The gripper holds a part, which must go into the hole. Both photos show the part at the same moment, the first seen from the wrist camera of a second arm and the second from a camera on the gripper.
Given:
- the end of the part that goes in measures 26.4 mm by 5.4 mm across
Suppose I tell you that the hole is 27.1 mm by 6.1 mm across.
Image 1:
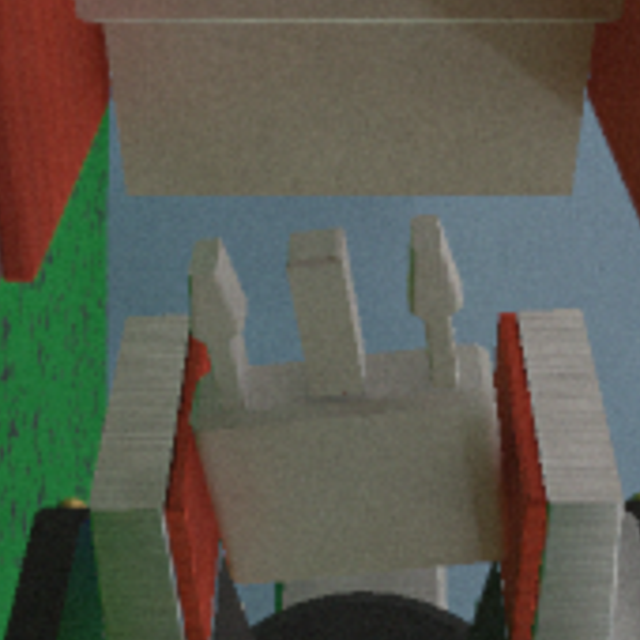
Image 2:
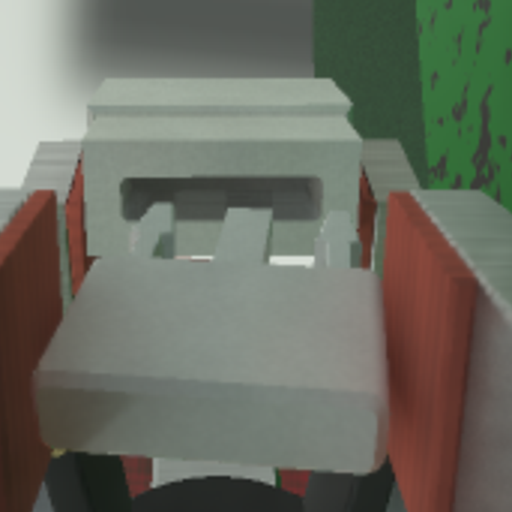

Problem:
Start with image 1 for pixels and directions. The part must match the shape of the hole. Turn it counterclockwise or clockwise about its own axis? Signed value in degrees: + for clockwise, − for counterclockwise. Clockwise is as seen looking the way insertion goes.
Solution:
0

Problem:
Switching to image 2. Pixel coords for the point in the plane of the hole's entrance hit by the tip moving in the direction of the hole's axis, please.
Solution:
[246, 199]

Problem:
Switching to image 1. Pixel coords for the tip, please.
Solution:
[314, 243]

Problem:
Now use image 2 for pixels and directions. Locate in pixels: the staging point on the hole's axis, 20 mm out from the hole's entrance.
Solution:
[224, 245]

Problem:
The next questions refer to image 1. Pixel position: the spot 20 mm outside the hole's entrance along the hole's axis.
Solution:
[349, 295]

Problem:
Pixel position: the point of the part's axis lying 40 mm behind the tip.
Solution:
[370, 545]

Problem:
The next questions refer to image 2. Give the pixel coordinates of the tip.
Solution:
[250, 227]

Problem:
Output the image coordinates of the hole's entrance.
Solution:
[221, 199]

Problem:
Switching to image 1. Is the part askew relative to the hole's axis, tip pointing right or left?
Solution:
Left

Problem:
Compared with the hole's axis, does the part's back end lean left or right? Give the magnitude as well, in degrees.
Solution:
Right, 8°

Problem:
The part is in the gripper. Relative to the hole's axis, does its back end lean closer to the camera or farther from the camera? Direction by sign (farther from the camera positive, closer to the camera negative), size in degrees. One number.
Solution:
-8

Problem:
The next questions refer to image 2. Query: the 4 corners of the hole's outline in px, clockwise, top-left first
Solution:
[119, 177], [323, 176], [321, 221], [121, 221]

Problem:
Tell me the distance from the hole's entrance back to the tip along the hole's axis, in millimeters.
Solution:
13 mm

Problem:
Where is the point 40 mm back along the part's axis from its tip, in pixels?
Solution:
[203, 428]

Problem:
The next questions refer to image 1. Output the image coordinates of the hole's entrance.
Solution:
[349, 135]

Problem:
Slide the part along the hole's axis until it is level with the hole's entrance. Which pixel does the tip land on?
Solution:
[312, 135]
